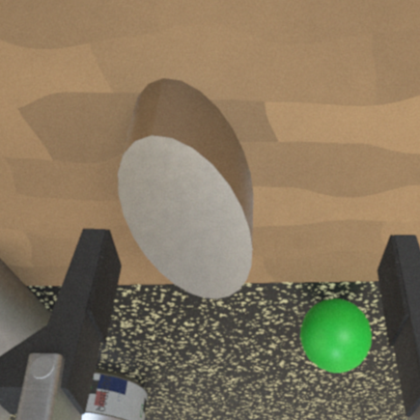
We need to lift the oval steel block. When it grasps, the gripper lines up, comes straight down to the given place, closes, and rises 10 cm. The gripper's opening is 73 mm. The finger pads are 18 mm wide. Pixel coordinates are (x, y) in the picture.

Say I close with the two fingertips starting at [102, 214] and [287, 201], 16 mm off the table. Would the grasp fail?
No.
